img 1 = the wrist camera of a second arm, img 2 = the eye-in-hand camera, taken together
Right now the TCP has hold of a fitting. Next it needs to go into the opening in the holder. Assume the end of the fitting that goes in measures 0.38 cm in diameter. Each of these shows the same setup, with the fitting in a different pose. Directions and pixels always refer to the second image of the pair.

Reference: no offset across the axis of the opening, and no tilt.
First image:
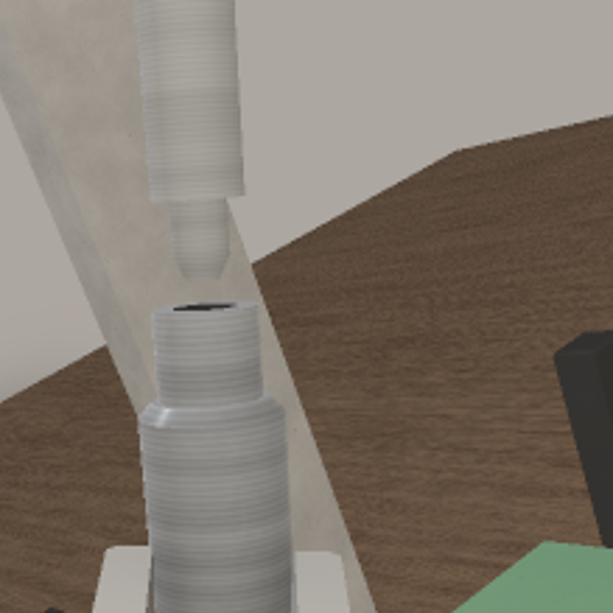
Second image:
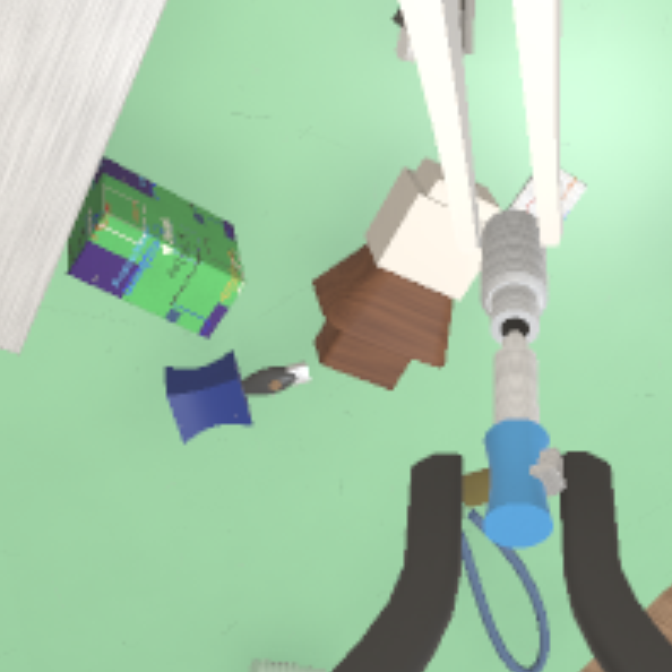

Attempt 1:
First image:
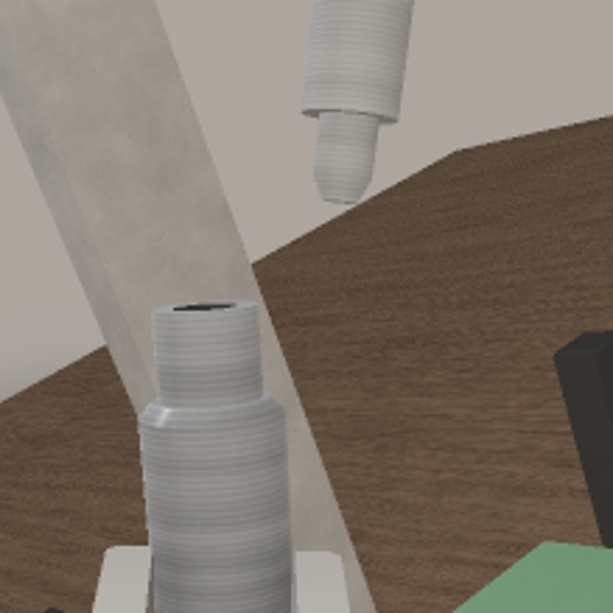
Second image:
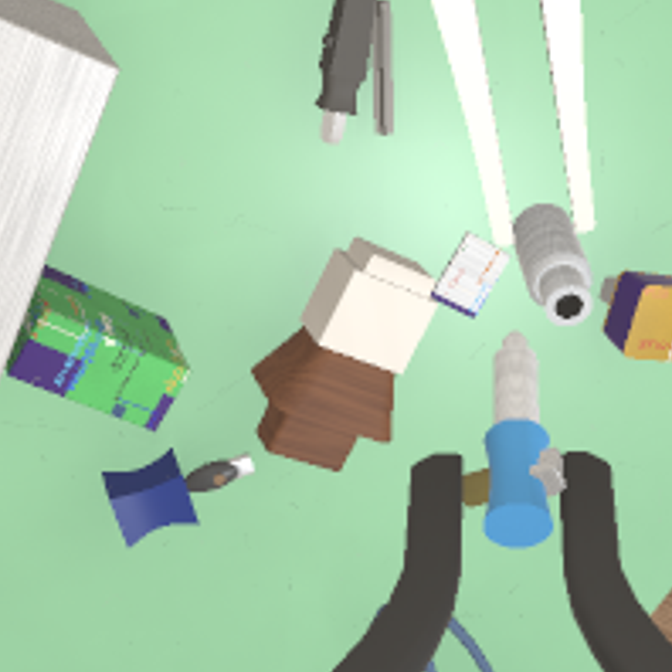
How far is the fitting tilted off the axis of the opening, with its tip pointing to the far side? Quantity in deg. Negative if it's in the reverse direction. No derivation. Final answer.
-3.5
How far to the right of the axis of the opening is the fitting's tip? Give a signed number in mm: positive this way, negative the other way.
-8.9
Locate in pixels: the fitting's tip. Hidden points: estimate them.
x=515, y=336

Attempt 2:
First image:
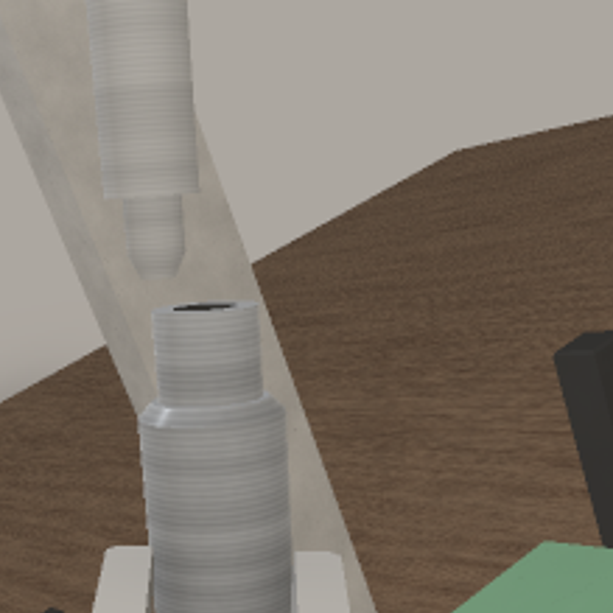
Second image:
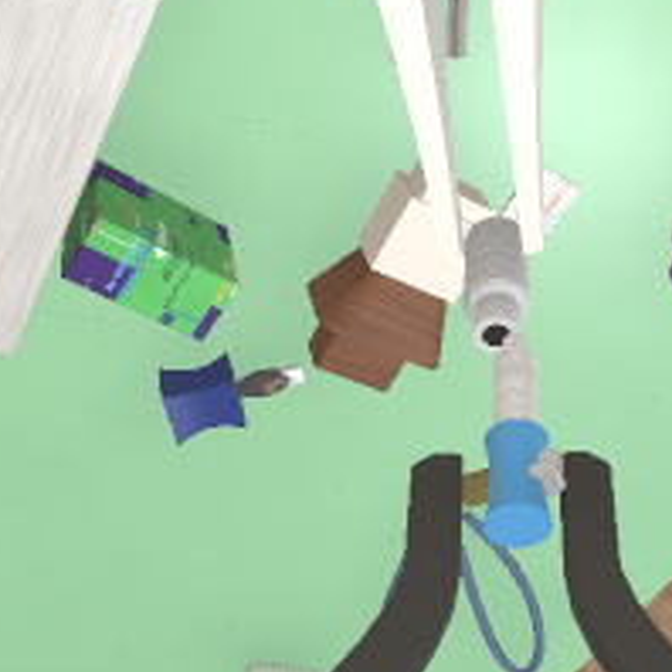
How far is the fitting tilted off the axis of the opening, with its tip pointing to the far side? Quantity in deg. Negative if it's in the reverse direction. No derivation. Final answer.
0.0
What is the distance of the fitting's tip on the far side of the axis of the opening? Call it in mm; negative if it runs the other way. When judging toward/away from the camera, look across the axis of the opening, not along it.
-1.6
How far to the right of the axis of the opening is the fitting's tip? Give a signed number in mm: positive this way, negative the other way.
2.7
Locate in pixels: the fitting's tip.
x=515, y=336

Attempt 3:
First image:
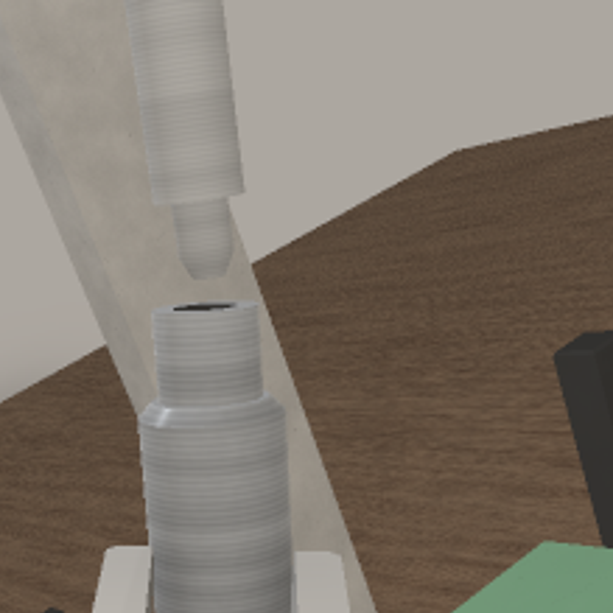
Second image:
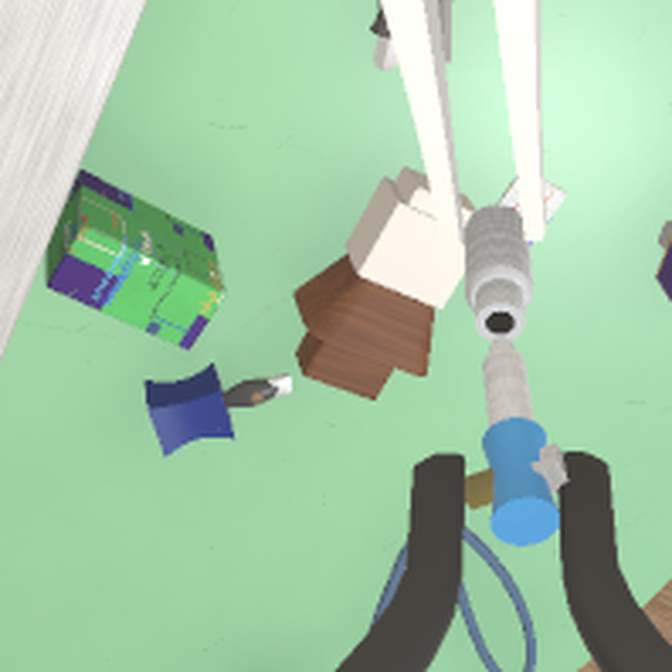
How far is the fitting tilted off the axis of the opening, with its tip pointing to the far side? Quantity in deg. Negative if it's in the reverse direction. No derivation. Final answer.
2.0
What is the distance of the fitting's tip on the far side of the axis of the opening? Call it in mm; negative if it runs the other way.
2.4
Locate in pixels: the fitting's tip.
x=500, y=343

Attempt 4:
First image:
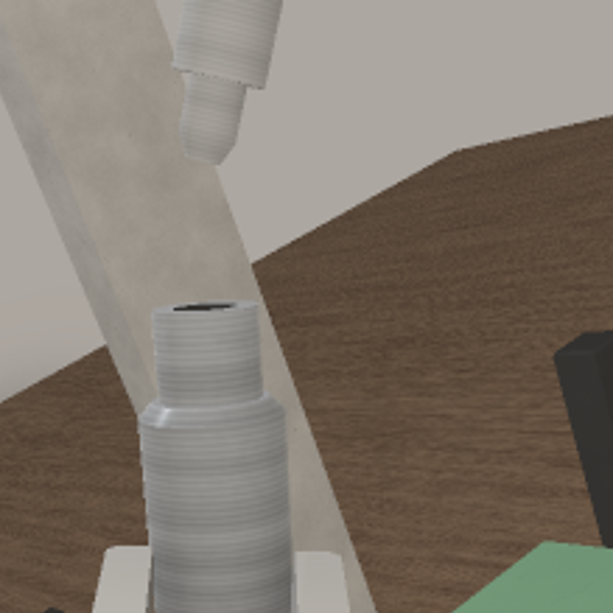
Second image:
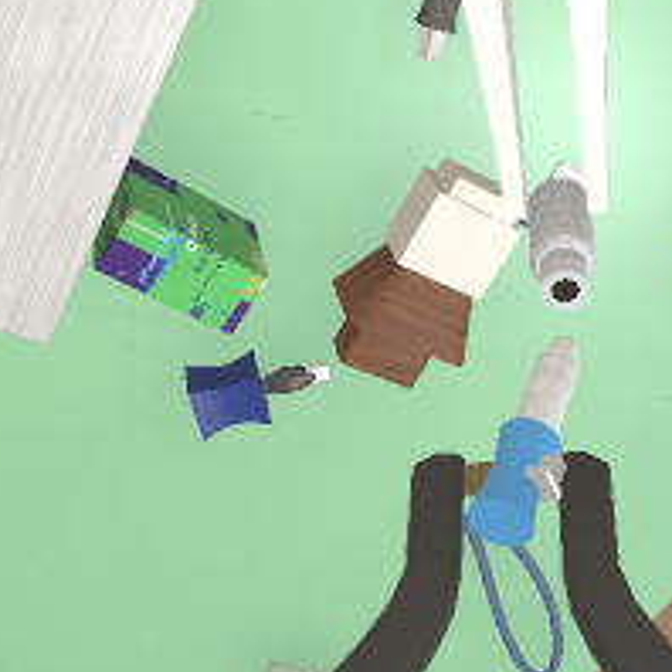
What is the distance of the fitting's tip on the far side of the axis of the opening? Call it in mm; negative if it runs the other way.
2.3
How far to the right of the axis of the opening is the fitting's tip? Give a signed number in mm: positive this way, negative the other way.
-0.3
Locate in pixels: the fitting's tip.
x=566, y=341

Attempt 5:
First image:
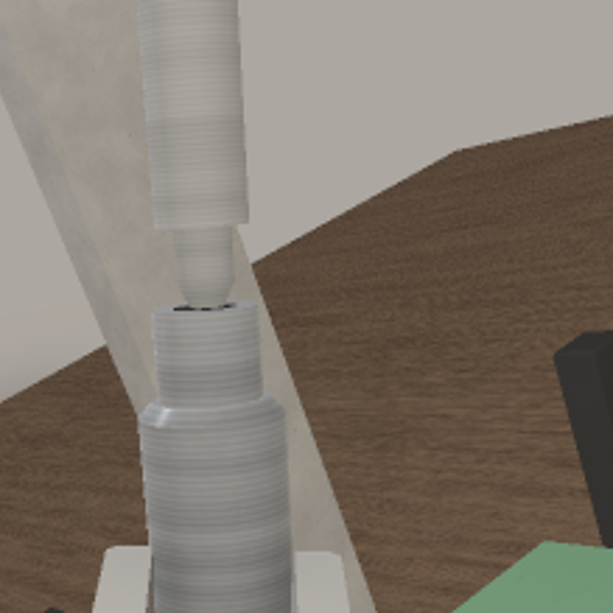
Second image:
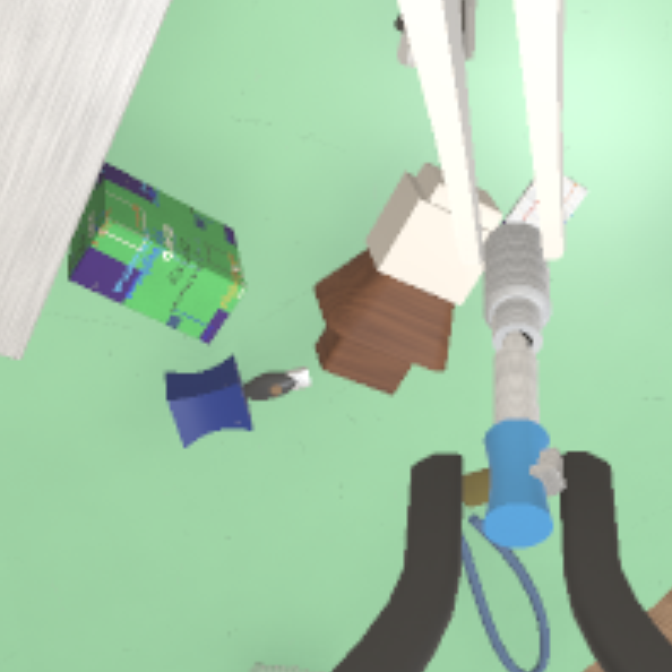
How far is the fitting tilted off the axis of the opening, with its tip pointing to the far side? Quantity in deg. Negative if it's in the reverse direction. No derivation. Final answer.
0.0
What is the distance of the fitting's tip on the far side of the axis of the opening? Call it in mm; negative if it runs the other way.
-1.2
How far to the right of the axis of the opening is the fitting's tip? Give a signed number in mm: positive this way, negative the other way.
-0.4
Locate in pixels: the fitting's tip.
x=515, y=336
